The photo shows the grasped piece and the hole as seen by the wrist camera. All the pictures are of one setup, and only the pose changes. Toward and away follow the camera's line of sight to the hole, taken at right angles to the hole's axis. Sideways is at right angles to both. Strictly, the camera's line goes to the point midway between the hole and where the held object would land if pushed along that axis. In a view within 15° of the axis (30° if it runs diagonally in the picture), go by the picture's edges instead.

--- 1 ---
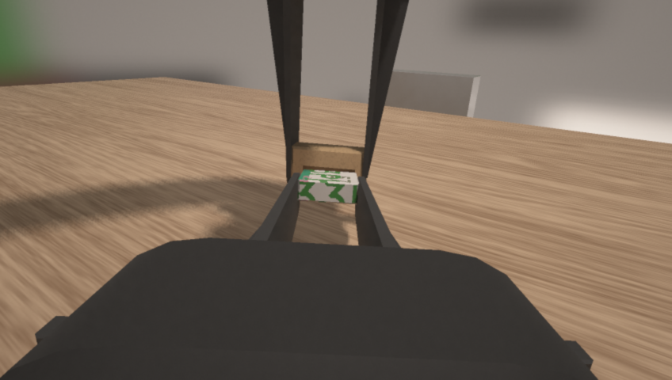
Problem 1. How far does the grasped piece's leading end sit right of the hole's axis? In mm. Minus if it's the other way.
1.0
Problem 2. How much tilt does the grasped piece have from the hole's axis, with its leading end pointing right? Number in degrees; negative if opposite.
-3
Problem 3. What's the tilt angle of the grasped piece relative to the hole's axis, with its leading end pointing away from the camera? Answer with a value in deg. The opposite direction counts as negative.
6
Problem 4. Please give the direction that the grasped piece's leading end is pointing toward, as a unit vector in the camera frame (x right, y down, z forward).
[0.00, -0.22, 0.98]
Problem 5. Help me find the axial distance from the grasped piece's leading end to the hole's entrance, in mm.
13.2 mm

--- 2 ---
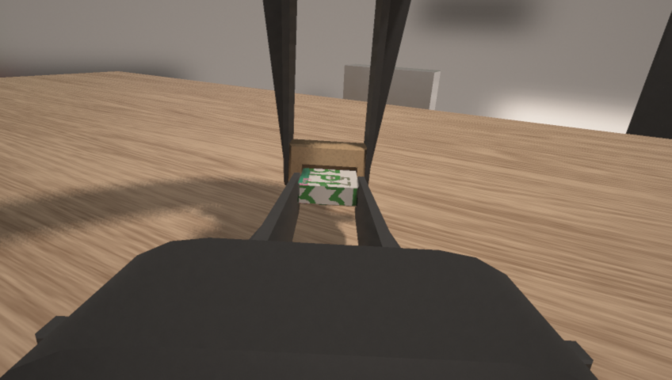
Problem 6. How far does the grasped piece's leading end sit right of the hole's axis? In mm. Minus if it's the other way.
0.0
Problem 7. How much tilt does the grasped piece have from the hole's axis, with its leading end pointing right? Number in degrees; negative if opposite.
0
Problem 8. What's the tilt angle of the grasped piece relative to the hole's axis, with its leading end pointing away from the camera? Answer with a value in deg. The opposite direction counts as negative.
0
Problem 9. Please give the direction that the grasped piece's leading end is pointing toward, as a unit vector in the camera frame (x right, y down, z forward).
[0.00, -0.30, 0.95]
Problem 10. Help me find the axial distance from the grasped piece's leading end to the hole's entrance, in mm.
3.1 mm

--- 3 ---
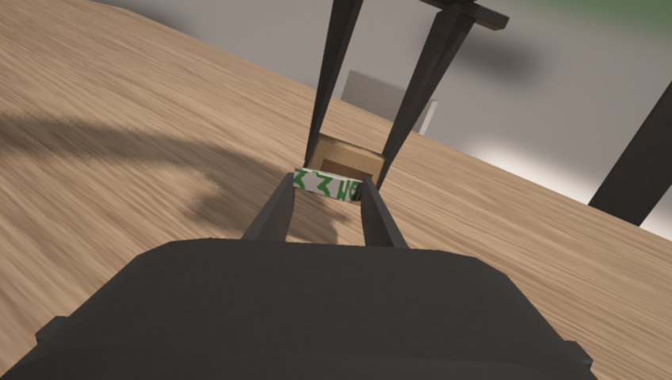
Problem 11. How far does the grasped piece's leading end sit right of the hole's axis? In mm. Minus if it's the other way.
-2.2
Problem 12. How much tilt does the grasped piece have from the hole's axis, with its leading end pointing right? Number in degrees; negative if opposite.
23
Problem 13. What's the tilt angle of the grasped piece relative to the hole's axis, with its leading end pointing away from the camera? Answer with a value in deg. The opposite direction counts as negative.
22
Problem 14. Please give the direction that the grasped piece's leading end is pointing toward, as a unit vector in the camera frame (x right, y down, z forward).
[0.41, 0.03, 0.91]
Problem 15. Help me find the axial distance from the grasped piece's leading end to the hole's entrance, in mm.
15.1 mm

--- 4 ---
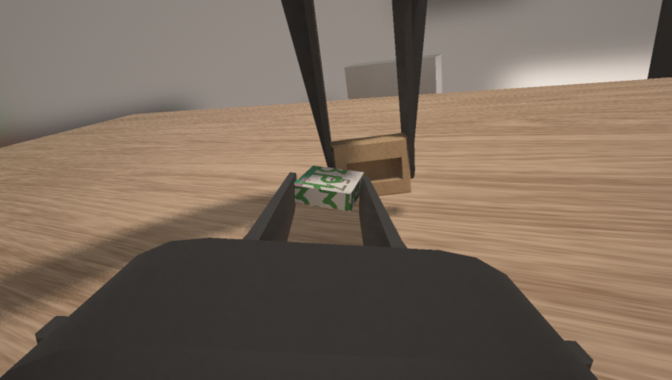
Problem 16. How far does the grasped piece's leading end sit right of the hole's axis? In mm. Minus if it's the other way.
-19.5
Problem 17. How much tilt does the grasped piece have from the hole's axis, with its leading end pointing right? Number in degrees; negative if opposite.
16
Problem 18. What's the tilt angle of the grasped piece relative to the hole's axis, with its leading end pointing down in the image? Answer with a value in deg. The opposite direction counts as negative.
-5
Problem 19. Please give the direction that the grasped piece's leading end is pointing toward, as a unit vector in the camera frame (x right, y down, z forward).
[0.27, -0.36, 0.89]
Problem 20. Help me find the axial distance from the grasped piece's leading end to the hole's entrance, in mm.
5.1 mm

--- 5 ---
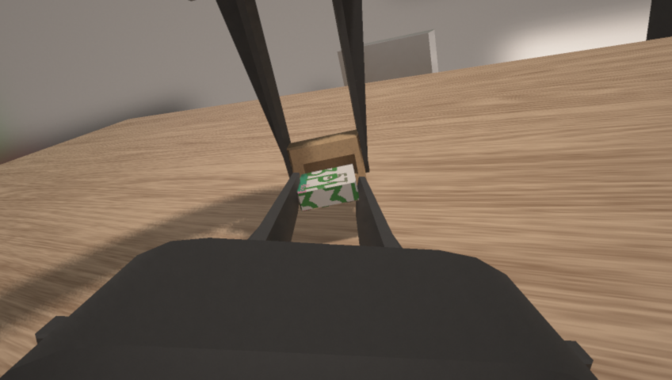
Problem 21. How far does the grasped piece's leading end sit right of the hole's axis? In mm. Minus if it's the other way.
-1.0
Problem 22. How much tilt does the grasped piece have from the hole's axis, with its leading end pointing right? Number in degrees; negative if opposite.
0
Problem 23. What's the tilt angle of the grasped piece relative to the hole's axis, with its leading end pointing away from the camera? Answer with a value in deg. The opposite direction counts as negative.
0
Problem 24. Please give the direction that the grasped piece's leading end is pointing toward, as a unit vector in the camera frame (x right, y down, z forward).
[-0.01, -0.33, 0.94]
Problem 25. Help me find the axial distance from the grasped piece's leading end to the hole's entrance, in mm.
15.0 mm

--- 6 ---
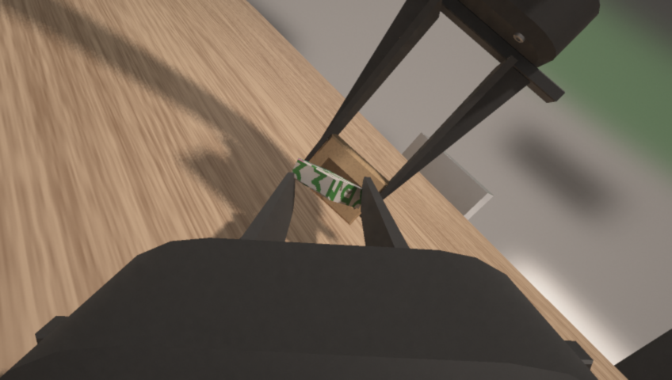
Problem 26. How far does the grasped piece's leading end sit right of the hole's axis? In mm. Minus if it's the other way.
2.6
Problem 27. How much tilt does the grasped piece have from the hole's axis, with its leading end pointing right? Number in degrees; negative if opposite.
22
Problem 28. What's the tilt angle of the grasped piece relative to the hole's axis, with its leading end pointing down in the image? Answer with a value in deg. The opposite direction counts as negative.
18
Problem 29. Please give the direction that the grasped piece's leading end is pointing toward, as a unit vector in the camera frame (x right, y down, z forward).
[0.54, 0.19, 0.82]
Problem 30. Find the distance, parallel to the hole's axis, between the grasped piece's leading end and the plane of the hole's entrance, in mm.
Unclear from nearly end-on: roughly 4 to 24 mm. A look from the side would help.

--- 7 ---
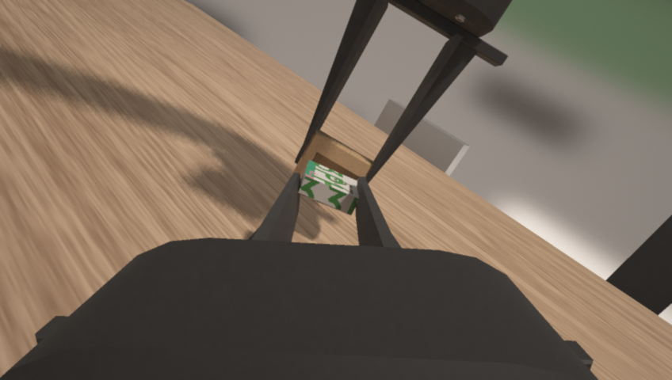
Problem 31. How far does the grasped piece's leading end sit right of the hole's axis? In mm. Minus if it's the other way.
1.5
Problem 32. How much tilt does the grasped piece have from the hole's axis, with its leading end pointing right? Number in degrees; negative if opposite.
-6
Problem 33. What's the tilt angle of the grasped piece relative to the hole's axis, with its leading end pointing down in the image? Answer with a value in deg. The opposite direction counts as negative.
-4
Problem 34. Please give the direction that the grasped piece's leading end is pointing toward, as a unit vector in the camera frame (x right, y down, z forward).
[0.00, -0.30, 0.95]
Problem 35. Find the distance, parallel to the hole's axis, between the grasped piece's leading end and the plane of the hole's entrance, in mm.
Unclear from nearly end-on: roughly 27 to 49 mm. A look from the side would help.

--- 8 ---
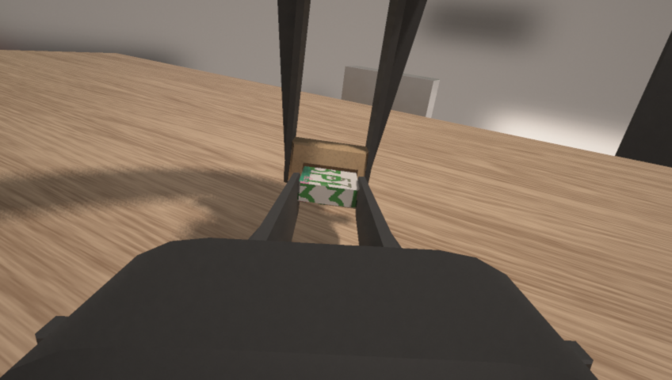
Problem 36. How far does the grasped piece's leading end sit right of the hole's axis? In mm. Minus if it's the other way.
-0.1
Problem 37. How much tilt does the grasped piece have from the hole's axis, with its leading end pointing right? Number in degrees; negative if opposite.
0
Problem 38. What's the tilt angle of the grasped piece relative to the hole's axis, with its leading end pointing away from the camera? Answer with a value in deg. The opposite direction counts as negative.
0
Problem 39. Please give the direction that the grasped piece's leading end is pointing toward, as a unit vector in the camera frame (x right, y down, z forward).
[0.00, -0.30, 0.95]
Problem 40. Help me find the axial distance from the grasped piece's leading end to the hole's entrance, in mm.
3.7 mm
